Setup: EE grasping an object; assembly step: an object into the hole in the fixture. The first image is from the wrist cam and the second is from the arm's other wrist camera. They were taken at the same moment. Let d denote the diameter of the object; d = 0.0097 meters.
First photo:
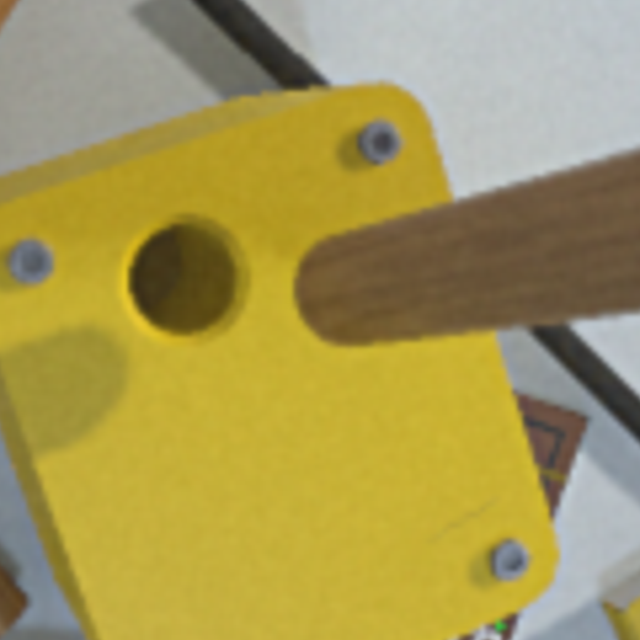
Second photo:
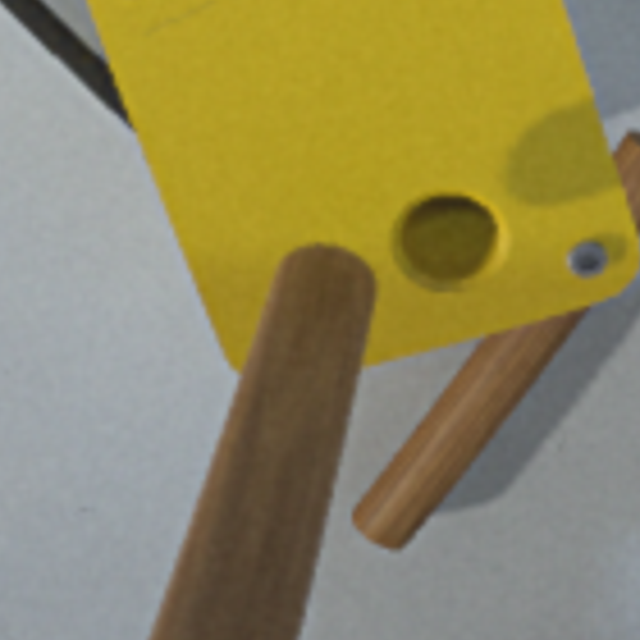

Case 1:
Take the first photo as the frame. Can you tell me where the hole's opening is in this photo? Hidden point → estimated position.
(185, 280)

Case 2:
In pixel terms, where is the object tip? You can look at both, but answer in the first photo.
(347, 290)

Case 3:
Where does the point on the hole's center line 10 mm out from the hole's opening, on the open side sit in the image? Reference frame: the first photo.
(210, 290)

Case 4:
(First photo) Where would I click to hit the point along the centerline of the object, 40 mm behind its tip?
(586, 242)

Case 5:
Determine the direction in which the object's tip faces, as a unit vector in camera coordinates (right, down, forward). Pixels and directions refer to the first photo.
[-0.43, 0.14, 0.89]

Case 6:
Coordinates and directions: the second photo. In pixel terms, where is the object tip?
(326, 285)

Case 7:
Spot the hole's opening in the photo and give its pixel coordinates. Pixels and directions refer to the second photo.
(450, 241)

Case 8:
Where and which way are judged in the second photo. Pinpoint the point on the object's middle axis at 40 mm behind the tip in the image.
(240, 586)

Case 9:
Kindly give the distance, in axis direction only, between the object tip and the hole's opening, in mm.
11.1 mm

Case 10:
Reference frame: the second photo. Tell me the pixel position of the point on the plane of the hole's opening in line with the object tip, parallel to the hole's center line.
(333, 238)

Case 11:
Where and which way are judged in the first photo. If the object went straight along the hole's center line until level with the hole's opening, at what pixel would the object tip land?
(310, 280)

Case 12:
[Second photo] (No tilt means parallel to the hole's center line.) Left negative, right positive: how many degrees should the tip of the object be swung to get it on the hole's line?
-4°

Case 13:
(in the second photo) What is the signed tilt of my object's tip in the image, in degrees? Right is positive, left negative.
4°

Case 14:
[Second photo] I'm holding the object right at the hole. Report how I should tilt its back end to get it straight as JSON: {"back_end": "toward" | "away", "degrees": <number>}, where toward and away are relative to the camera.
{"back_end": "toward", "degrees": 9}

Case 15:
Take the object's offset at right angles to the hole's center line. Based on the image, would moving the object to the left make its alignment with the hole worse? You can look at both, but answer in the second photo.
Yes

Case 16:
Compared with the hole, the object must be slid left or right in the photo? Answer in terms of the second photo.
Right
